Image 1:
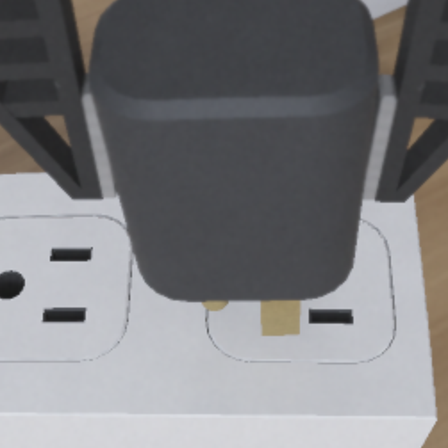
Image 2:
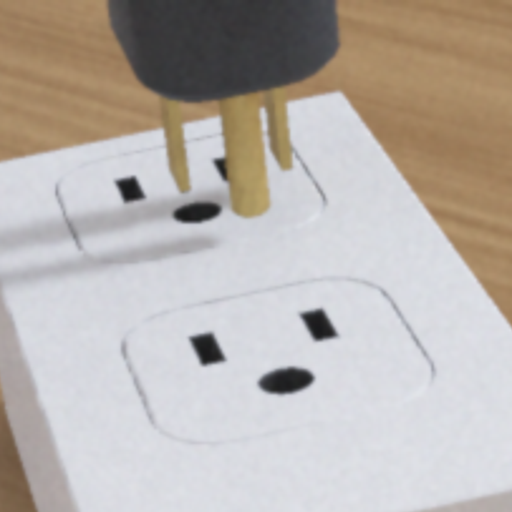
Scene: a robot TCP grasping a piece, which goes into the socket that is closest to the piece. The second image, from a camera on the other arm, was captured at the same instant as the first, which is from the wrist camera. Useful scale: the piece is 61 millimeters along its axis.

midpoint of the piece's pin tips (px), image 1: [249, 300]
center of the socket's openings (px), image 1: [300, 284]
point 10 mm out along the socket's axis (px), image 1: [304, 254]
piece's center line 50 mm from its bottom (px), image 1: [236, 99]
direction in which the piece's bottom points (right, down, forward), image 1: [0.06, 0.38, 0.92]
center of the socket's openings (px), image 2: [187, 194]
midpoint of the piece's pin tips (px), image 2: [240, 189]
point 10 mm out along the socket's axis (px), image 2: [176, 118]
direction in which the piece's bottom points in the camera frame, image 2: [0.13, 0.78, 0.61]
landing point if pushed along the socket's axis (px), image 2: [243, 214]
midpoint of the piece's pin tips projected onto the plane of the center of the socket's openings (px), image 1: [249, 309]
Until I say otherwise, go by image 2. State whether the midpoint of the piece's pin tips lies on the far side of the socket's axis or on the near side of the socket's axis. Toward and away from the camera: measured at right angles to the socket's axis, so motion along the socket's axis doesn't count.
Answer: near side
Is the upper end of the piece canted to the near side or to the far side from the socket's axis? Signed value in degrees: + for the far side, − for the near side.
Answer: -2.6
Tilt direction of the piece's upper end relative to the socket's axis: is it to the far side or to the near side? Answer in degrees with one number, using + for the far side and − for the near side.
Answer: -2.6
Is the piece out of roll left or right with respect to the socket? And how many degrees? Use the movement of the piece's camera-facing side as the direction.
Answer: 0.0°
